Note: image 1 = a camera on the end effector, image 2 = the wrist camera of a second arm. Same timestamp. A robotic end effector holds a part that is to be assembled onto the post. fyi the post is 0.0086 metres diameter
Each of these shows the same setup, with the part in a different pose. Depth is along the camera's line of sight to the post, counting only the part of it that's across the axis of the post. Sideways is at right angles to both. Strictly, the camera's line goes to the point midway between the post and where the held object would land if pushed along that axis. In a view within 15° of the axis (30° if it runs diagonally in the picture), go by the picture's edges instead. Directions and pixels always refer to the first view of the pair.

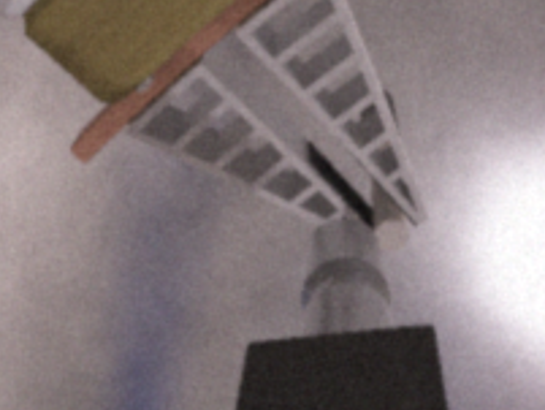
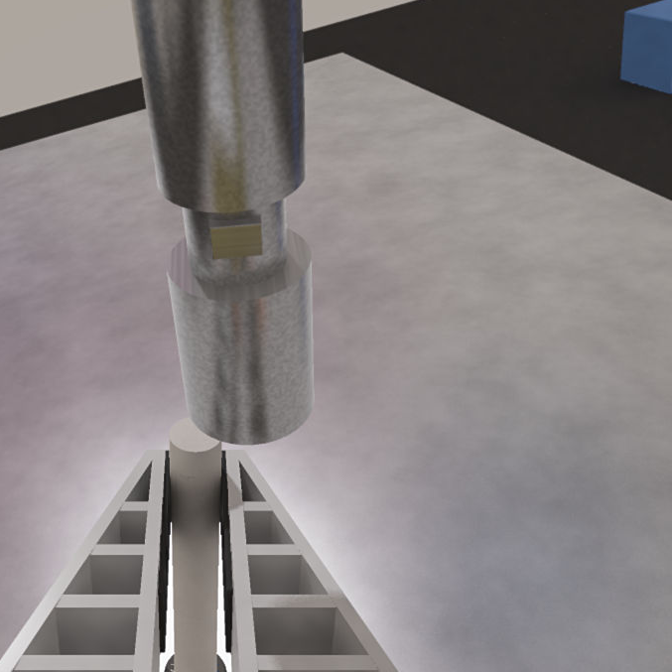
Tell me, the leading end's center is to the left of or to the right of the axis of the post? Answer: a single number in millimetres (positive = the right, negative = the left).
-11.8

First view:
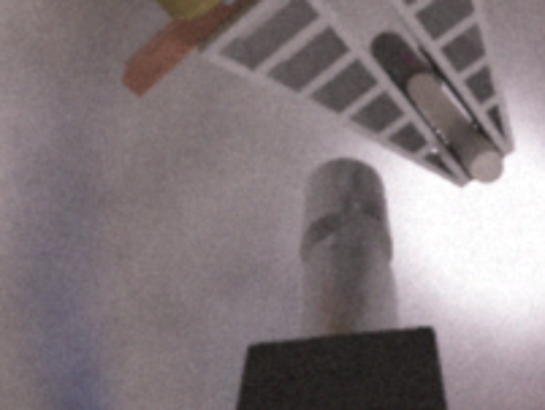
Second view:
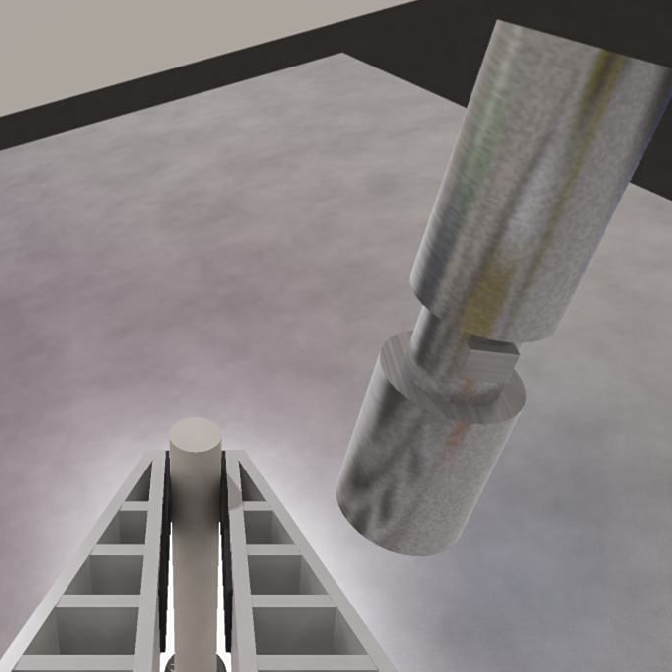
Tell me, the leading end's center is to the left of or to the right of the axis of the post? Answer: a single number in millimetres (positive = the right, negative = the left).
-31.0

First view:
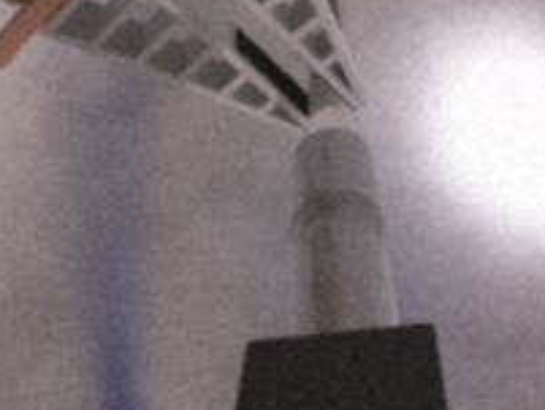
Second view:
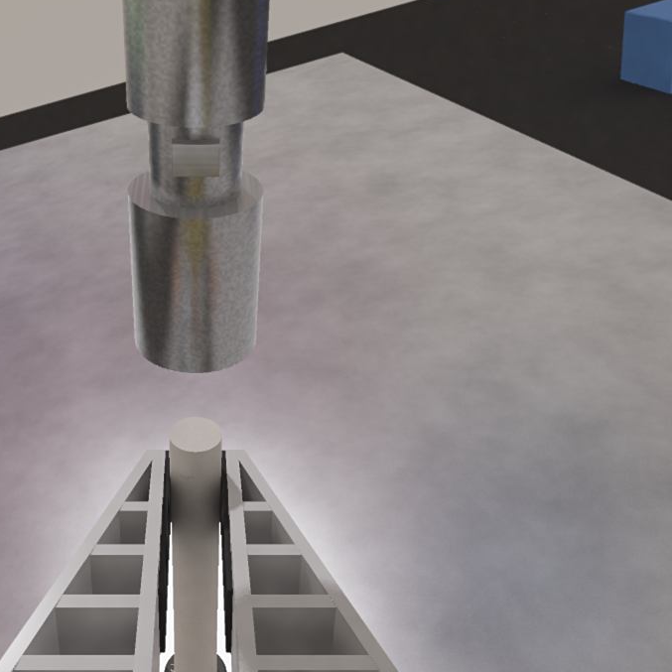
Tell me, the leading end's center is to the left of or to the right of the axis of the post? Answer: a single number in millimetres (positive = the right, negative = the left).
0.0

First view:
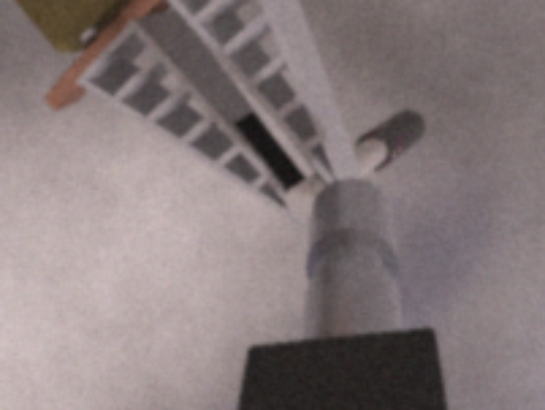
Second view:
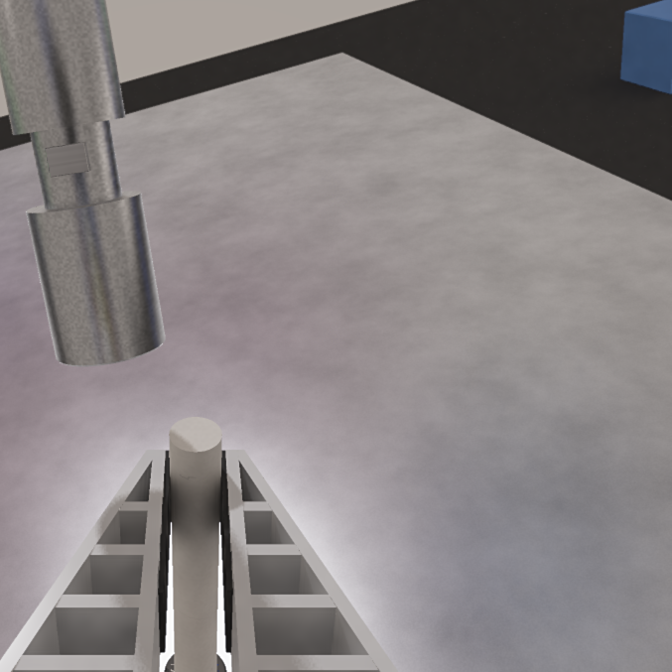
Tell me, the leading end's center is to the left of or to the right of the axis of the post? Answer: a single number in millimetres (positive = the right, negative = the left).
16.1

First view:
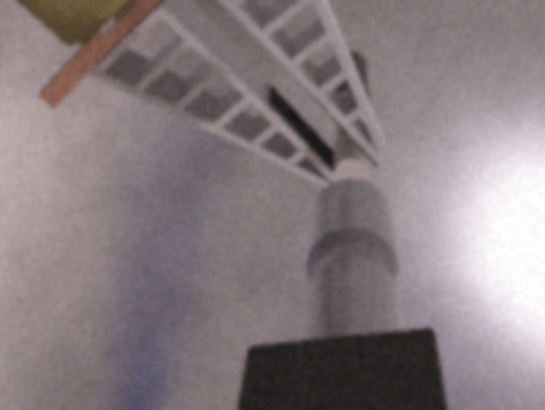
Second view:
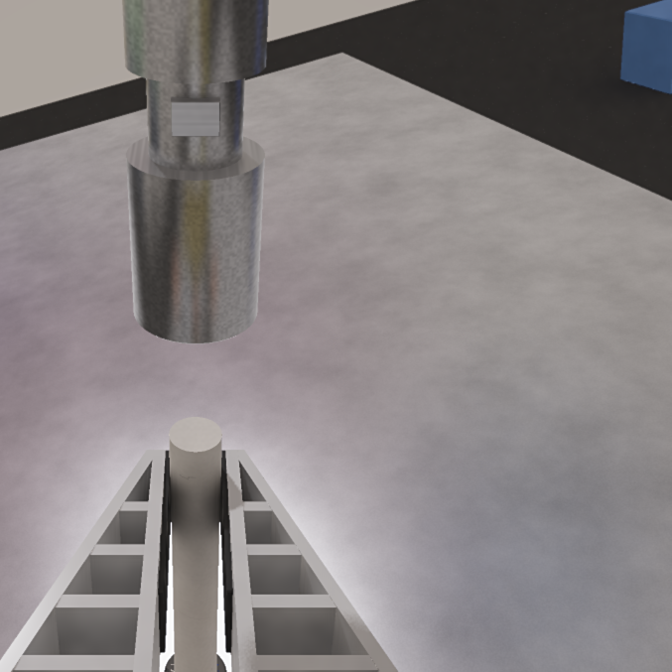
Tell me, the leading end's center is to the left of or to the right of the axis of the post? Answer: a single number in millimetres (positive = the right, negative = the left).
0.0
